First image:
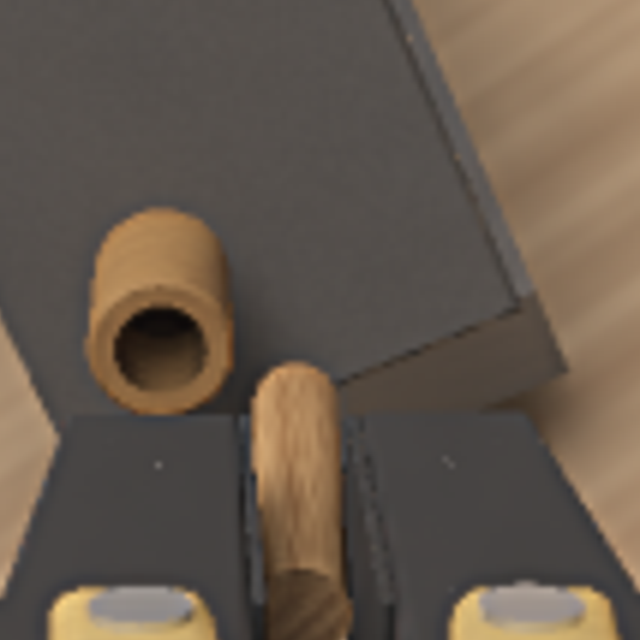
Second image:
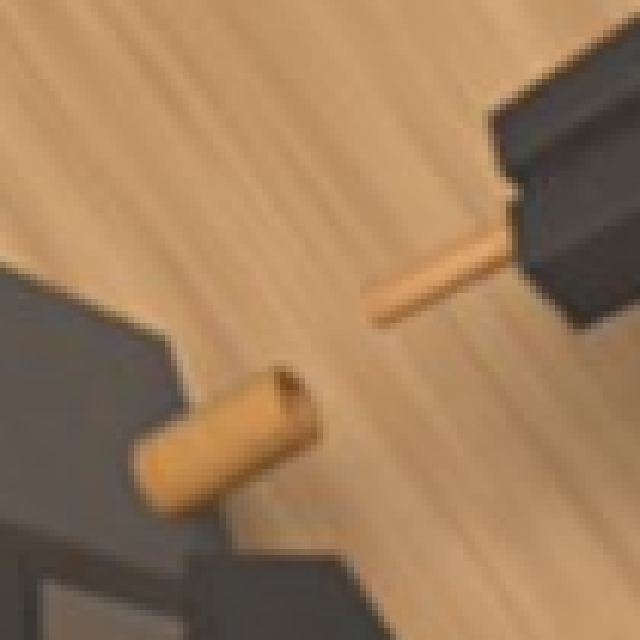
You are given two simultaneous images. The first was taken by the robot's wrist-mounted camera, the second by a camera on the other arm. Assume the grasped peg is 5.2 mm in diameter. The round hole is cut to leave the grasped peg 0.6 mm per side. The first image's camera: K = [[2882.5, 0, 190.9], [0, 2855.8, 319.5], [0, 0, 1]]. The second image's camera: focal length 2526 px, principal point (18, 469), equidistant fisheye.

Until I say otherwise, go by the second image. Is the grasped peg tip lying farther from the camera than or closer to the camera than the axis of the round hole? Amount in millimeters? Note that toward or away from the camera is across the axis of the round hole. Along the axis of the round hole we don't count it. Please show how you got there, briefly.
The second image: leading end at (371, 307), round hole at (298, 403)
The first image: leading end at (296, 402), round hole at (160, 350)
Let g be the gap along the axis, d the offset away from the second image's camera, and s the offset downward in the second image
s ≈ -5.2 mm
In the second image it looks 12.1 mm out along the axis: 0.93 g + 0.37 d = 12.1
In the first image it looks 8.6 mm across the axis (right is positive): 0.79 d - 0.61 s = 8.6
Solving: g = 10.3 mm, d = 6.9 mm
Answer: farther, 6.9 mm

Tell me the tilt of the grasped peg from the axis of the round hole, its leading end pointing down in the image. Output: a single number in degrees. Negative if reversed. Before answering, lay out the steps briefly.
Leading end at (371, 307)
10 mm back along its center line: (449, 268)
If it were straight, that would be at (447, 264)
The difference has a component of 4.3 px down in the image
At about 9.26 px/mm, that's 4.3 / 9.26 = 0.5 mm
Its rear end leans asin(0.5 / 10) = 3° that way, so its leading end points up in the image
Answer: -3

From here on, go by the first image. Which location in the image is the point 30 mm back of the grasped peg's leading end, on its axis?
(301, 593)

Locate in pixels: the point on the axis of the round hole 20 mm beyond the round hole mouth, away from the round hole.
(158, 446)

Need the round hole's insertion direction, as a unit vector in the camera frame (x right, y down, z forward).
[0.00, -0.28, 0.96]

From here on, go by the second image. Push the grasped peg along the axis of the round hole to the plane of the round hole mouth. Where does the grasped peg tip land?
(295, 350)

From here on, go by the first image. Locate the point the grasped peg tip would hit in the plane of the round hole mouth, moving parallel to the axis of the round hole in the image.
(290, 355)

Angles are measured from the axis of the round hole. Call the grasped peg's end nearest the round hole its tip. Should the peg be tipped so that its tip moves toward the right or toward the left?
Its tip should move toward the left.

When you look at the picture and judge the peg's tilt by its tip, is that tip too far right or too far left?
The tip is too far right.
